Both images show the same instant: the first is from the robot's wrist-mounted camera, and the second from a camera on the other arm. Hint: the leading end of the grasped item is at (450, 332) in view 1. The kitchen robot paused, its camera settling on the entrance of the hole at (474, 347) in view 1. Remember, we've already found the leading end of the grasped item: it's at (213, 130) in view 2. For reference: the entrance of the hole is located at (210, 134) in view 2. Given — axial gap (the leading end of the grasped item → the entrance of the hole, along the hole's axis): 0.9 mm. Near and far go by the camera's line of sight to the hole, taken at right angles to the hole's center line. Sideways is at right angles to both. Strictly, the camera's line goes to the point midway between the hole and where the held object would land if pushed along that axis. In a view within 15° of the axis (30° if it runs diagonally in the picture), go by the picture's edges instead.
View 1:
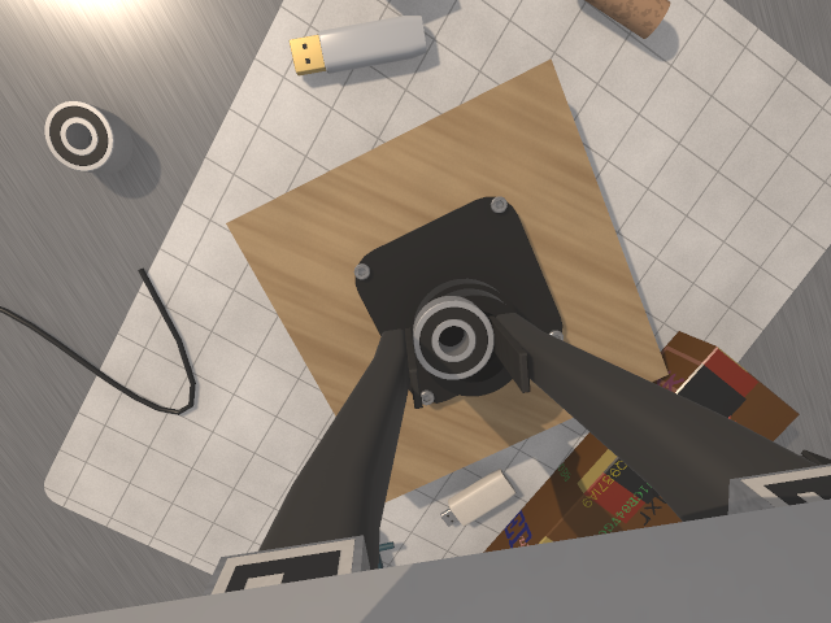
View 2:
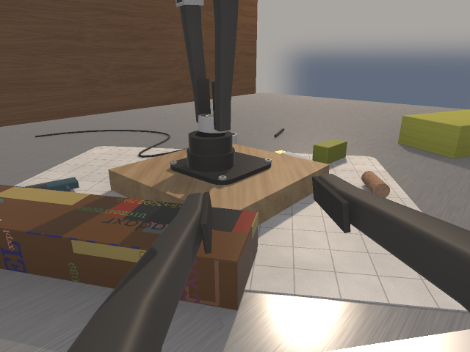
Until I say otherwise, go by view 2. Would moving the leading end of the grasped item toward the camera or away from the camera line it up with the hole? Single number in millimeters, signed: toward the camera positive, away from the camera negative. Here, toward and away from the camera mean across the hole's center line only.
+10.0
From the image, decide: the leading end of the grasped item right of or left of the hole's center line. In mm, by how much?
Right, 2.5 mm
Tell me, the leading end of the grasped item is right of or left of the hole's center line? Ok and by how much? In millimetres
Right, 2.5 mm
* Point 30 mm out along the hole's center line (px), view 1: (491, 377)
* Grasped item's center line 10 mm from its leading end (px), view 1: (453, 339)
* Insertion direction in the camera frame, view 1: [-0.04, -0.21, 0.98]
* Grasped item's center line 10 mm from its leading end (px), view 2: (213, 118)
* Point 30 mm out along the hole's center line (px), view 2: (209, 97)
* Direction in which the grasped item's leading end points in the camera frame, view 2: [-0.04, 0.95, 0.30]
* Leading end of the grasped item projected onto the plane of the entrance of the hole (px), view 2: (213, 131)
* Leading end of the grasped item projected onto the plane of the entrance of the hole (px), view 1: (449, 332)
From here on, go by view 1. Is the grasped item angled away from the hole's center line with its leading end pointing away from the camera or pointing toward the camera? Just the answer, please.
Away
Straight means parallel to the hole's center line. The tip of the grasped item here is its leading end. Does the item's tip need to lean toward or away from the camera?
It needs to lean toward the camera.
